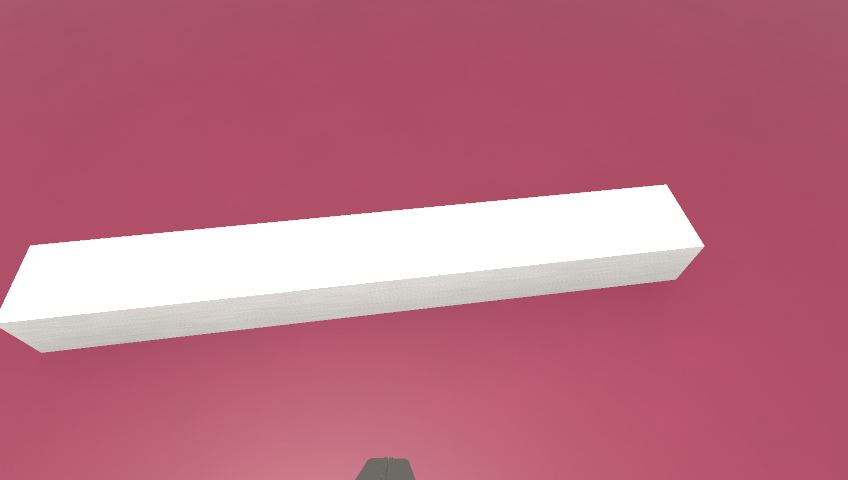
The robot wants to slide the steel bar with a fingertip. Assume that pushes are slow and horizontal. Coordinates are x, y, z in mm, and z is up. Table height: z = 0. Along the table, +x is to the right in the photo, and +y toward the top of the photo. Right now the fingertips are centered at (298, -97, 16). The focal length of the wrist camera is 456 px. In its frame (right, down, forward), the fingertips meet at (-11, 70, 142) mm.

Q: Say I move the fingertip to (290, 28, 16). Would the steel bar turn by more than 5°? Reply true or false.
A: true

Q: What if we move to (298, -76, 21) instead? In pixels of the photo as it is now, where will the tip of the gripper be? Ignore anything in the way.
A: (390, 391)

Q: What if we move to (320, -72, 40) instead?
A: (462, 357)
